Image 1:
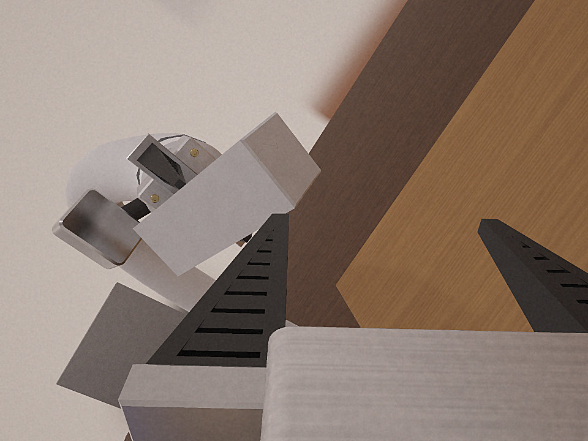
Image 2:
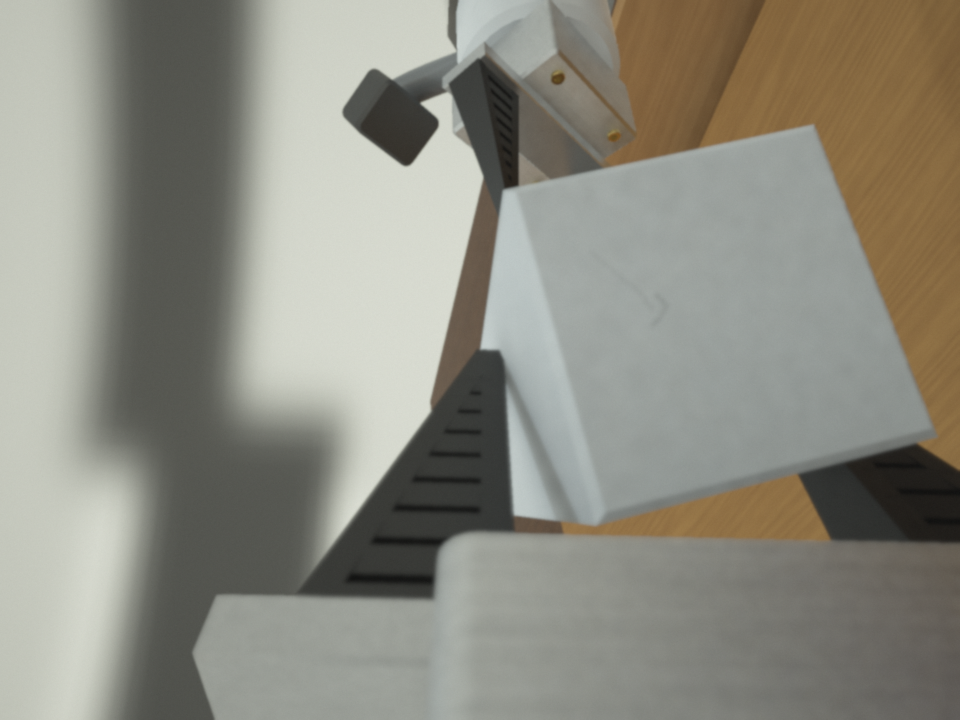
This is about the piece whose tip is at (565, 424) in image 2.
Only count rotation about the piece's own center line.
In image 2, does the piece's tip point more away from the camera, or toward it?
Away
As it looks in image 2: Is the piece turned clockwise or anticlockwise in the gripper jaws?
Anticlockwise
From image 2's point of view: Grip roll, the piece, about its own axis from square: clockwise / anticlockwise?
Anticlockwise
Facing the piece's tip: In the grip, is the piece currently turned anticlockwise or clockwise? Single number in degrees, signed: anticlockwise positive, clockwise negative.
-15
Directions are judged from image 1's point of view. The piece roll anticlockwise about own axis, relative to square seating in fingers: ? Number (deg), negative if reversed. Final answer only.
-15
